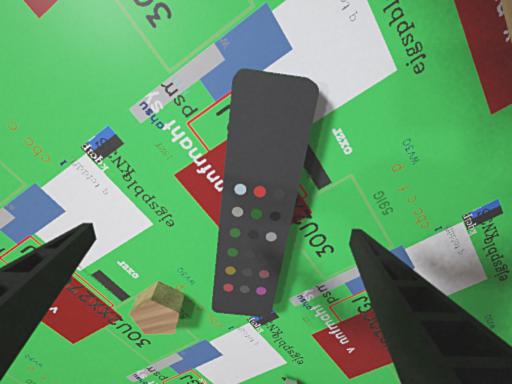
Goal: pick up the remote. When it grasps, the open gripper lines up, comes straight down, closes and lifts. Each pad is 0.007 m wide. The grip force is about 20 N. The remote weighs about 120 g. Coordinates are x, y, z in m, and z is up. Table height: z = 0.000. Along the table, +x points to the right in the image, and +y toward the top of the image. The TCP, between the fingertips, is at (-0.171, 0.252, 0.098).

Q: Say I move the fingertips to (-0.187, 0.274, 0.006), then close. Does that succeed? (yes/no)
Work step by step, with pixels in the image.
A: Open fingertips: (134, 111) and (285, 115)
Their height above the table: 0.006 m
Way in: a finger hits the remote at (287, 114).
Answer: no
